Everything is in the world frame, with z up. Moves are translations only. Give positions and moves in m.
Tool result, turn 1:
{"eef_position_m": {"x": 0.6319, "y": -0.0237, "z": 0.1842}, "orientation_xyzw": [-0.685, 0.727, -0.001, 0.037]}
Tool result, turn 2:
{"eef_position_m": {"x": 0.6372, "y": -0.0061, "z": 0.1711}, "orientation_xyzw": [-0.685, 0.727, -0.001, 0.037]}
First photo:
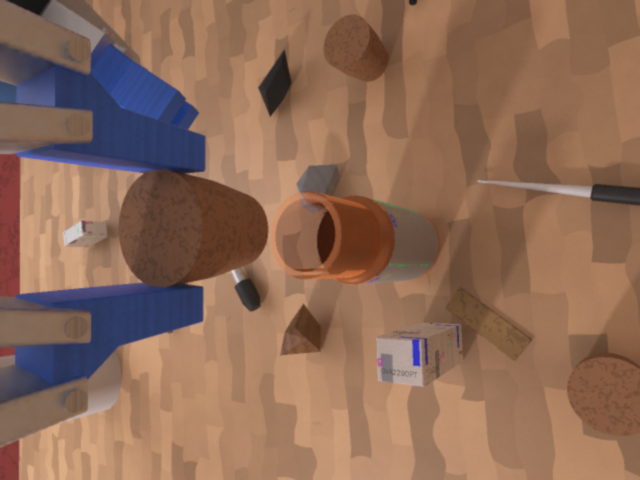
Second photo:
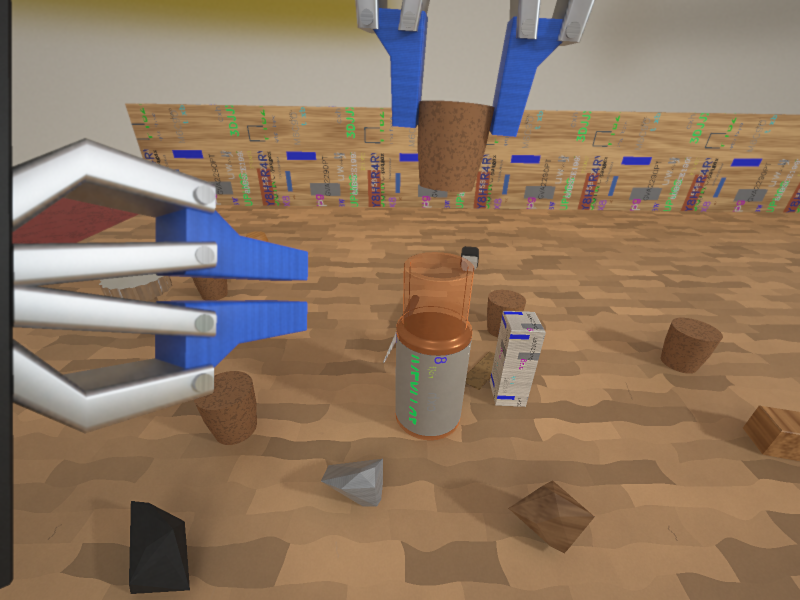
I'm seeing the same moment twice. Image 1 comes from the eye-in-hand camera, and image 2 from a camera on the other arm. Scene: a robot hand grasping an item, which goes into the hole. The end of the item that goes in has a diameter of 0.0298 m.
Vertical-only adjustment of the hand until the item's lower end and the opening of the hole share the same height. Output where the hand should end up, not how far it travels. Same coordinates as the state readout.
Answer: {"x": 0.6372, "y": -0.0061, "z": 0.1323}
